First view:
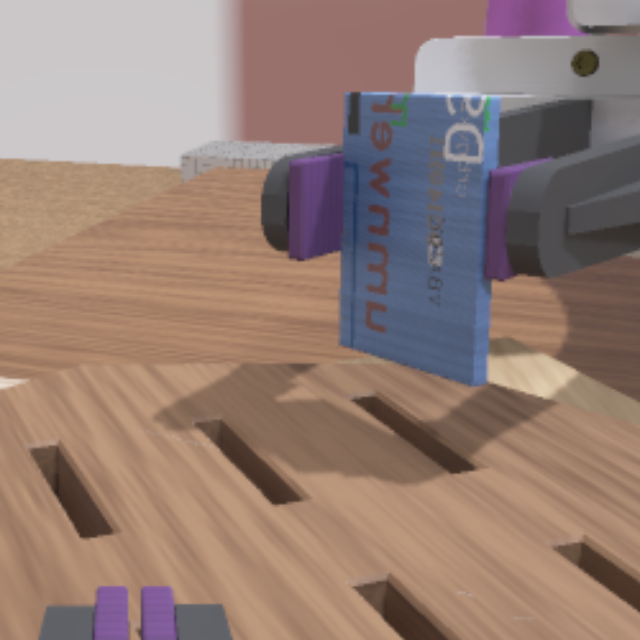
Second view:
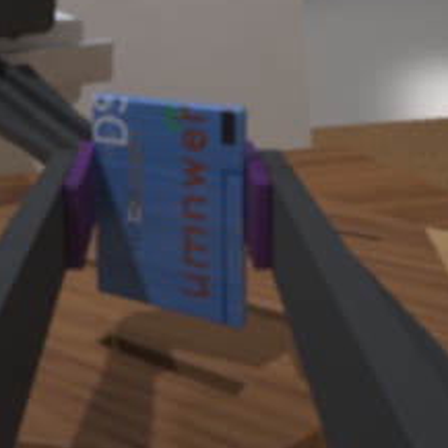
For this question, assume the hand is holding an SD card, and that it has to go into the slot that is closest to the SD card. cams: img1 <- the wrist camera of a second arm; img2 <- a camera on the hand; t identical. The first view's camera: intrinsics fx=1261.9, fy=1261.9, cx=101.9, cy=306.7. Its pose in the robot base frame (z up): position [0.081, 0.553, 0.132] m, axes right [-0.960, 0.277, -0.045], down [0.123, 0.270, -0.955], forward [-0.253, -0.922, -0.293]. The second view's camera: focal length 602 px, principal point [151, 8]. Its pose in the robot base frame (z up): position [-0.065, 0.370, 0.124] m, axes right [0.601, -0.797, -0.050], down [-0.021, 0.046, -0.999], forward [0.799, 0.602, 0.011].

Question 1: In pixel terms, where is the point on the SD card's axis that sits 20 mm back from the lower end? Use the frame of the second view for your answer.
[166, 179]

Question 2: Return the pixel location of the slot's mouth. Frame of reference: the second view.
[166, 359]

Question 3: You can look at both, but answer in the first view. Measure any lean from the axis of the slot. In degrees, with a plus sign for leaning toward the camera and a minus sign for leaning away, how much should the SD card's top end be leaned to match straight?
+6°

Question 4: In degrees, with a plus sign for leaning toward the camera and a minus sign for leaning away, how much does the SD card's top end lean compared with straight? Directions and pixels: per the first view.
-6°

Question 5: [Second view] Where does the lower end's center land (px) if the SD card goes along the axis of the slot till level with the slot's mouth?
[171, 359]

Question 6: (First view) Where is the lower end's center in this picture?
[407, 364]

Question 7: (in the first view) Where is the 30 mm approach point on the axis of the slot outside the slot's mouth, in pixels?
[417, 185]

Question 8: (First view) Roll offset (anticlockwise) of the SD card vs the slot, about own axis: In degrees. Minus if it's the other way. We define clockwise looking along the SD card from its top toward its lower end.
11

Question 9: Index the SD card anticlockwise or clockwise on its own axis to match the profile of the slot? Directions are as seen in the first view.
Clockwise

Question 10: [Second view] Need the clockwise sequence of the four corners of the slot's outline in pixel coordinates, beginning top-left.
[96, 341], [111, 331], [246, 380], [234, 394]

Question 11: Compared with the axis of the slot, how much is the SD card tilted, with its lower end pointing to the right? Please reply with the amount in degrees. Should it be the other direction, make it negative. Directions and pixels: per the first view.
0

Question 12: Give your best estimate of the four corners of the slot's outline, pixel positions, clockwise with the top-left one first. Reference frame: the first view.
[349, 395], [374, 391], [482, 466], [453, 471]

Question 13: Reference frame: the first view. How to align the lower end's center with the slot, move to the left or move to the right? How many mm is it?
0.6 mm right

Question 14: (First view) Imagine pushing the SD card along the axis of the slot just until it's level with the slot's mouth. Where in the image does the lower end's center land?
[406, 426]

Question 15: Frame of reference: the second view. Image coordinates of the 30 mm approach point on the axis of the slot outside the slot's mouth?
[156, 163]

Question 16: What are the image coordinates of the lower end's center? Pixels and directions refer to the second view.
[168, 306]

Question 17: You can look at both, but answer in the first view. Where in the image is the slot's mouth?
[410, 428]

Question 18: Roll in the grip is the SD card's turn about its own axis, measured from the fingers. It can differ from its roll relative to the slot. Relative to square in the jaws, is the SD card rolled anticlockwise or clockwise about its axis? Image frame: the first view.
Clockwise

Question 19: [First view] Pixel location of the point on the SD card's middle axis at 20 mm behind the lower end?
[413, 197]

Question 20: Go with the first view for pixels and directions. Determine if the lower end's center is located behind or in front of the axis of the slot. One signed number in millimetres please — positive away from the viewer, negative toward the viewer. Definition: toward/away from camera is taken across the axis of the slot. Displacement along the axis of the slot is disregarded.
0.4

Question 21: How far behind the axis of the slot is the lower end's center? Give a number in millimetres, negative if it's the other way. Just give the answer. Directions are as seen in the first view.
0.4

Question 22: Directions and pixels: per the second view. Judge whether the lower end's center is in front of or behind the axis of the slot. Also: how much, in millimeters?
0.2 mm in front

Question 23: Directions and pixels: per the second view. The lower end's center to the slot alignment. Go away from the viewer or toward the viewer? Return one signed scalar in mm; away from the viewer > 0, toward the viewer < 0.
0.2
